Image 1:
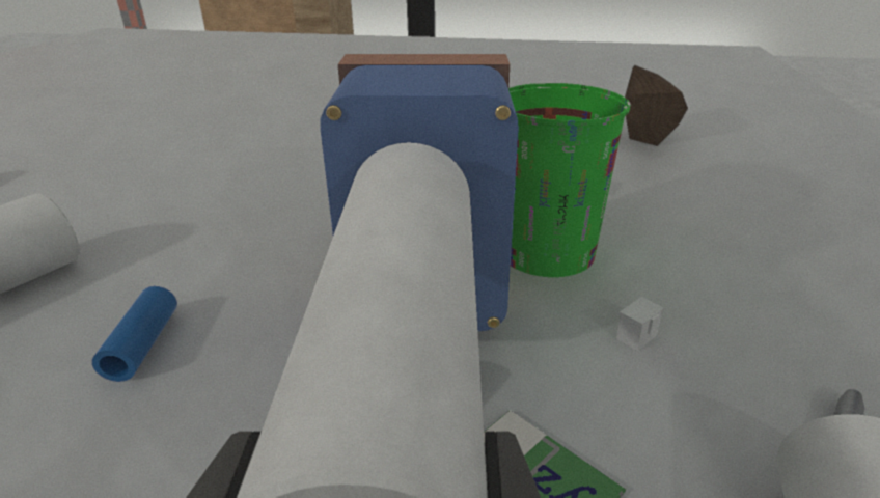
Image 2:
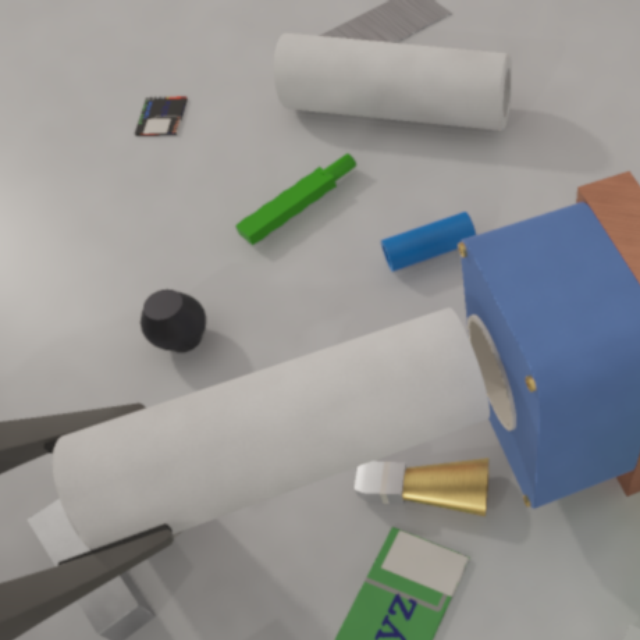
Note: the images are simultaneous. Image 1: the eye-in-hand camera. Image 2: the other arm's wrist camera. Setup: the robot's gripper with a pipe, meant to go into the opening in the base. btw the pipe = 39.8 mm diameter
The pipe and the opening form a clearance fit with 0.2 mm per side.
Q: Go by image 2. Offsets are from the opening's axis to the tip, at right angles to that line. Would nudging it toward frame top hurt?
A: Yes
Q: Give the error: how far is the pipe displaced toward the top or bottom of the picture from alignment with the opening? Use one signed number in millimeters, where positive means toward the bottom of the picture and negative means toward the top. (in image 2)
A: -5.8 mm
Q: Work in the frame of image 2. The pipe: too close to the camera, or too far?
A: Too close
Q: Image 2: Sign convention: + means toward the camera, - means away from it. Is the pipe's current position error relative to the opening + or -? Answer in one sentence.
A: The error is +.
